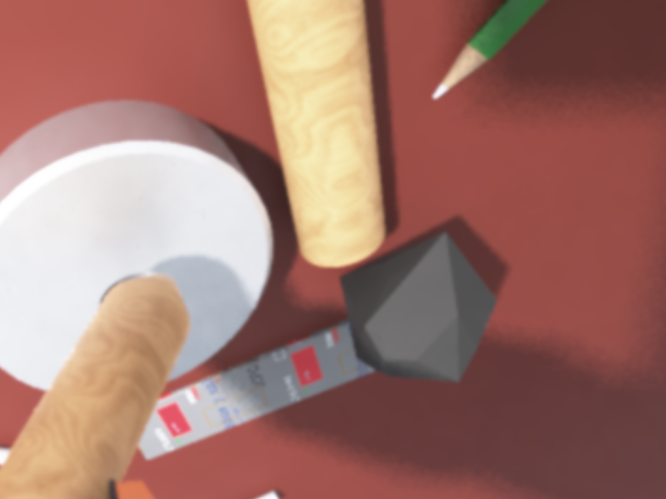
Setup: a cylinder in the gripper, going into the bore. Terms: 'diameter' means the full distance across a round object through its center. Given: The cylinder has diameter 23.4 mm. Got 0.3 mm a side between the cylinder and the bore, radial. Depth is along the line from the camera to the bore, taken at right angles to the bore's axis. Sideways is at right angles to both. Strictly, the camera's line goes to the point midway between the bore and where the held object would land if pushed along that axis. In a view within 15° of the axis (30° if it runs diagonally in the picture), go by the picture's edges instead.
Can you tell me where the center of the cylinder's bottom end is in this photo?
(160, 289)
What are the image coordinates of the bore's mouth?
(138, 305)
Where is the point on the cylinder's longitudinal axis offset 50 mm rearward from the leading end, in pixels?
(96, 409)
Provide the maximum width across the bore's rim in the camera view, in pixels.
82 px
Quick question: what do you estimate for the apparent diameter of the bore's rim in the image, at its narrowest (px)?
61 px
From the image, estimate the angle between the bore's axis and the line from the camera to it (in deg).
41°
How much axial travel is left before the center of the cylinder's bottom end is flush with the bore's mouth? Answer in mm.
11 mm
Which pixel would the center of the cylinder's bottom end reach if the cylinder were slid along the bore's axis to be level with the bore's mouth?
(151, 264)
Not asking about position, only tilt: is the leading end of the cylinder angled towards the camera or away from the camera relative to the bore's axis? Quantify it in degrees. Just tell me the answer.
away, 13°
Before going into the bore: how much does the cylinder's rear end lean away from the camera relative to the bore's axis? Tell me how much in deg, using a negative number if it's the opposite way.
-13
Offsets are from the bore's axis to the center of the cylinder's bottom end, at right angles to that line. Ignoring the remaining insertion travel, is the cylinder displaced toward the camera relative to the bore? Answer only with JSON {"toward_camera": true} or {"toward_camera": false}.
{"toward_camera": true}
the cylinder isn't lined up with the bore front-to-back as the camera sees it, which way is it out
forward, toward the camera
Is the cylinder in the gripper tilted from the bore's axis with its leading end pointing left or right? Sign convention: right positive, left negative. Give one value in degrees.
27
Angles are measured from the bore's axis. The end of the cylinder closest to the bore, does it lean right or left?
It leans right.
